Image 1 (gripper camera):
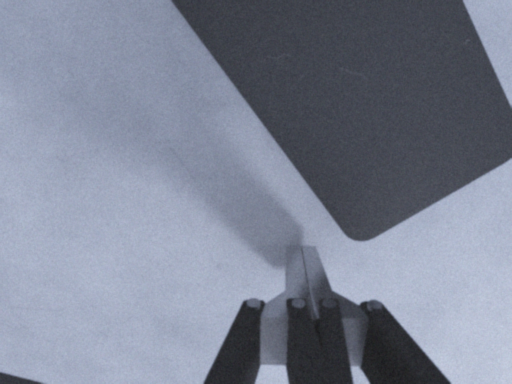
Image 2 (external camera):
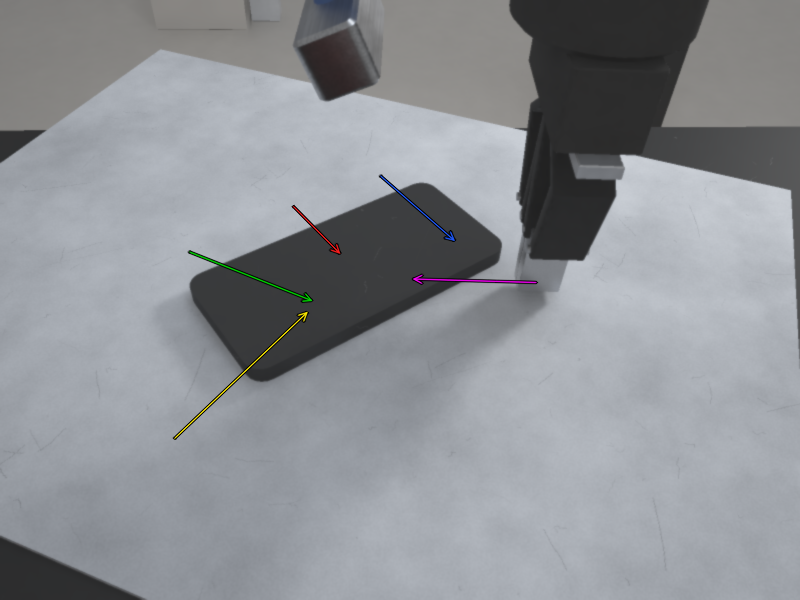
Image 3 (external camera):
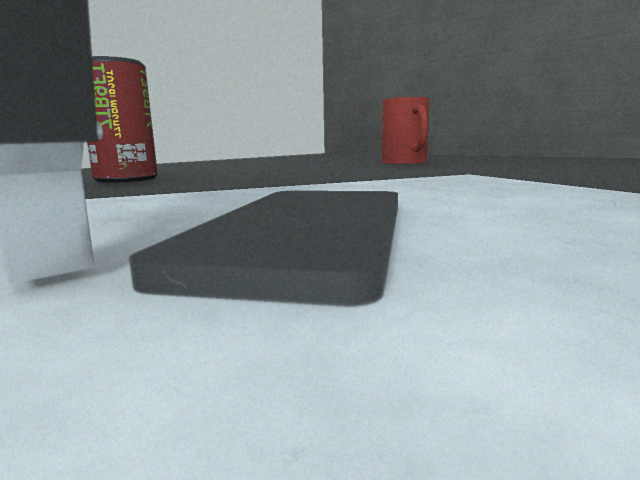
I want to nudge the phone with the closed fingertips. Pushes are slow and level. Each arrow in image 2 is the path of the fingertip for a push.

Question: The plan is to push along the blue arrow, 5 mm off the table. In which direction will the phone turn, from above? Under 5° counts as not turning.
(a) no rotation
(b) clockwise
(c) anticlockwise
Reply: b
